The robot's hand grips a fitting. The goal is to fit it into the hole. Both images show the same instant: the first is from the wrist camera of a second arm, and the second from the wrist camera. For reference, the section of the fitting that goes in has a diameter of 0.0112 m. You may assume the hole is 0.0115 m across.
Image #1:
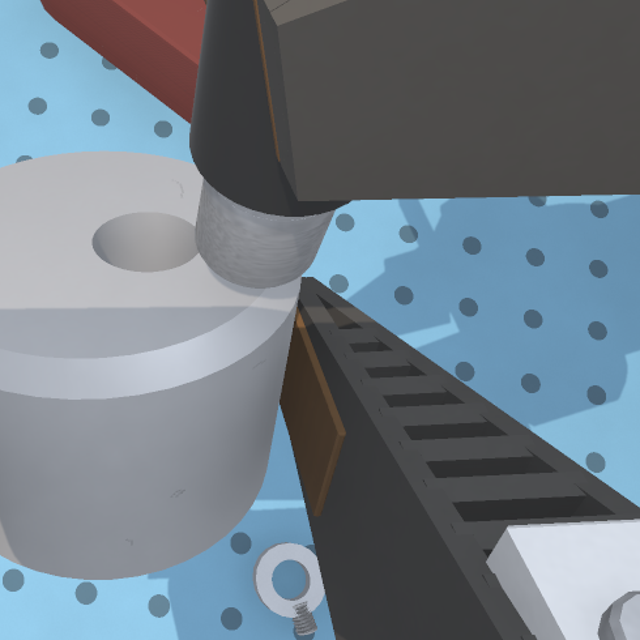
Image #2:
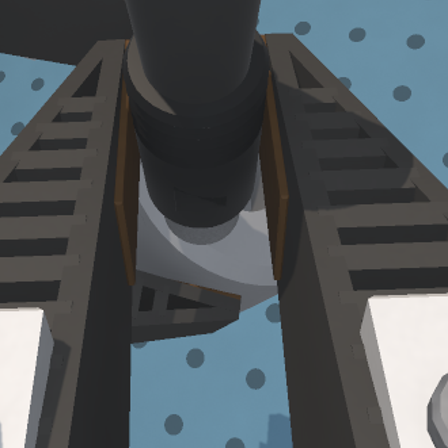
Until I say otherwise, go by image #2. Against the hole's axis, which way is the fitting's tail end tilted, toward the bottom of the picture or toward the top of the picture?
up
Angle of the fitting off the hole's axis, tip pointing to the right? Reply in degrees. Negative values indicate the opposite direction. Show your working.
Tip at x=201, y=209
30 mm back along its center line: x=197, y=112
If it were straight, that would be at x=289, y=128
The difference has a component of 85.9 px to the left
At about 8.45 px/mm, that's 85.9 / 8.45 = 10.2 mm
Its tail end leans asin(10.2 / 30) = 20° that way, so its tip points to the right
So: 20
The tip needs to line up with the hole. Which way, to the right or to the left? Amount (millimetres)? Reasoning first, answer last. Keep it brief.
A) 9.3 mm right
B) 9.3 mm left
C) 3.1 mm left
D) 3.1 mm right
Tip at x=201, y=209, hole at x=247, y=177
Gap along the axis ≈ 4.5 mm
Pushed straight in, it lands at x=191, y=218
Its miss has a component of 56.4 px to the left
Scale that way ≈ 6.06 px/mm
Offset = 56.4 / 6.06 = 9.3 mm
So: A
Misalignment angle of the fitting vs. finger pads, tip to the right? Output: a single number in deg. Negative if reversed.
0
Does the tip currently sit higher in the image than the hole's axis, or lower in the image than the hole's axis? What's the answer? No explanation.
lower
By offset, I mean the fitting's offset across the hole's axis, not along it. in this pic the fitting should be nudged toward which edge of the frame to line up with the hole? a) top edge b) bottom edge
a
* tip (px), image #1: x=254, y=240
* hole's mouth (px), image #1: x=146, y=240
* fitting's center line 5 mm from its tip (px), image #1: x=265, y=204
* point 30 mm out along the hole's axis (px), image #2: x=337, y=95
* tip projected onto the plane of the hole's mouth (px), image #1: x=249, y=280
